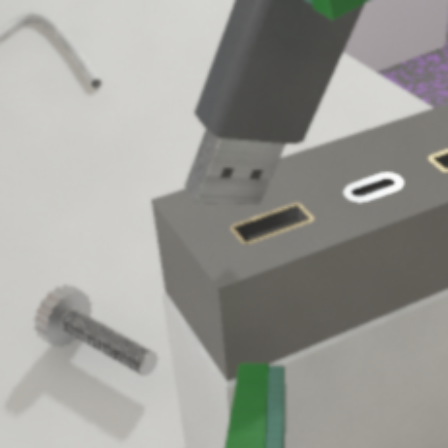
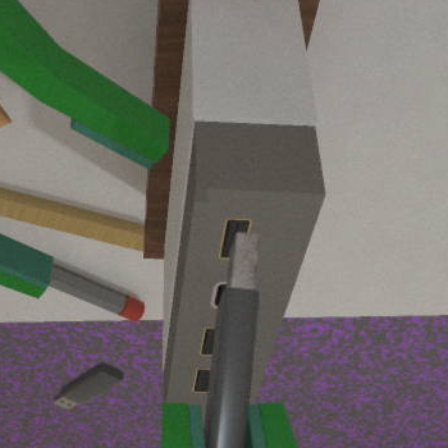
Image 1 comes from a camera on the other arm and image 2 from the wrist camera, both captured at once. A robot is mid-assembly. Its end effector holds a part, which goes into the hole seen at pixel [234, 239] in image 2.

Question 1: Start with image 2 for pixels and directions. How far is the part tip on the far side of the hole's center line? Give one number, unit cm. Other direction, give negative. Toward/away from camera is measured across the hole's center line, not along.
-0.81
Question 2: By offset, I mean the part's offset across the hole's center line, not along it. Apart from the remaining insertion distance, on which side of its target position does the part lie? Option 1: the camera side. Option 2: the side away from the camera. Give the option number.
1
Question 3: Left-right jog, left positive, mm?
2.0 mm
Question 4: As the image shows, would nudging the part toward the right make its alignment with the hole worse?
Yes
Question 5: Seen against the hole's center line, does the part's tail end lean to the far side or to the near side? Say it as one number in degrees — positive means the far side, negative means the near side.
22
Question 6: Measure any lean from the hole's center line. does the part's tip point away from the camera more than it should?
no
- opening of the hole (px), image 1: (272, 223)
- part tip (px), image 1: (222, 196)
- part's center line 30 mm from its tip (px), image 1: (295, 17)
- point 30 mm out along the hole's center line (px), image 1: (265, 55)
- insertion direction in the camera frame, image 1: [0.00, 0.74, 0.67]
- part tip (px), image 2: (244, 242)
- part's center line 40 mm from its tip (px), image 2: (223, 438)
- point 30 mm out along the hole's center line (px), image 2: (241, 353)
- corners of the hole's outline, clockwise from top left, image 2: (227, 219), (250, 220), (241, 258), (219, 257)
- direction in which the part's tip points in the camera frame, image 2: [0.13, -0.97, 0.18]
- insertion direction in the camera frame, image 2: [0.05, -0.83, 0.56]
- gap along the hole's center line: 0.83 cm
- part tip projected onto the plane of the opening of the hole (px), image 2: (242, 212)
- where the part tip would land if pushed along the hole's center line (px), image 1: (225, 238)
